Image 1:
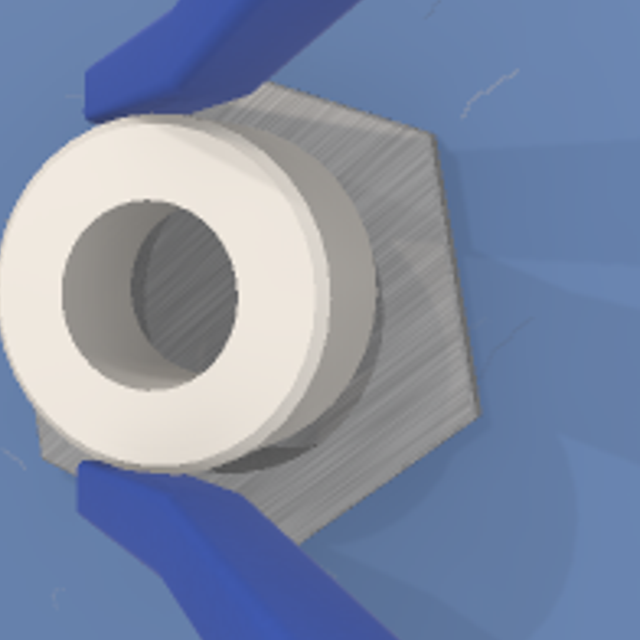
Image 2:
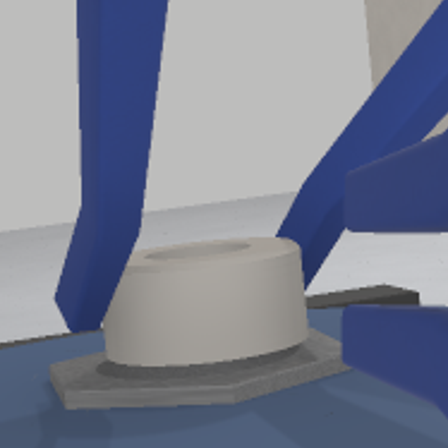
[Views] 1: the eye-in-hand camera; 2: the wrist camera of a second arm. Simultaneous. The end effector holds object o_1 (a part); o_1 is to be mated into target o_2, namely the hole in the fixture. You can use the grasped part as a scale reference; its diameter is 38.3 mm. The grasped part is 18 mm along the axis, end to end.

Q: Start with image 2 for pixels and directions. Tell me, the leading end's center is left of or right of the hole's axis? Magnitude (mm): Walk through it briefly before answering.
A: Leading end at [207, 344], hole at [197, 357]
Gap along the axis ≈ 1.9 mm
Pushed straight in, it lands at [208, 354]
Its miss has a component of 11.5 px right
Scale that way ≈ 5.32 px/mm
Offset = 11.5 / 5.32 = 2.2 mm
Answer: right, 2.2 mm
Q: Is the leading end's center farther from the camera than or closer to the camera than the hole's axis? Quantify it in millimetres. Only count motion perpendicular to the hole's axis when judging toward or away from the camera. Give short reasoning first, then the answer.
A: Image 2: leading end at [207, 344], hole at [197, 357]
Image 1: leading end at [209, 288], hole at [217, 310]
Let g be the gap along the axis, d the offset away from image 2's camera, and s the offset to the right in image 2
s ≈ 2.2 mm
In image 2 it looks 2.1 mm out along the axis: 0.98 g + 0.17 d = 2.1
In image 1 it looks 0.5 mm out along the axis: 0.37 g + 0.71 d - 0.6 s = 0.5
Solving: g = 1.9 mm, d = 1.6 mm
Answer: farther, 1.6 mm
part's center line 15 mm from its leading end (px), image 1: [157, 294]
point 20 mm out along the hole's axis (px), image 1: [146, 320]
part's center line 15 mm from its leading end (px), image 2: [199, 266]
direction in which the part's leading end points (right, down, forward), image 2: [0.11, 0.99, 0.12]
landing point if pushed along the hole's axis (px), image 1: [216, 288]
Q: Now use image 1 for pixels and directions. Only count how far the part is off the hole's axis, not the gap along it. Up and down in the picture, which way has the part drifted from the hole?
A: Up
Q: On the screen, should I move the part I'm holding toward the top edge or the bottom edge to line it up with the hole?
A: bottom
